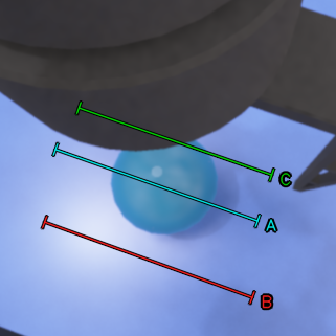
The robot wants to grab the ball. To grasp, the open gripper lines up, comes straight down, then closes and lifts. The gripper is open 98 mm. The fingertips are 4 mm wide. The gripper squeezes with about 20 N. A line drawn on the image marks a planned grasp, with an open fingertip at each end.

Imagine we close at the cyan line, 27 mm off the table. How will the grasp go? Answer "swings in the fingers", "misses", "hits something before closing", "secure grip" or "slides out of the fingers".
secure grip
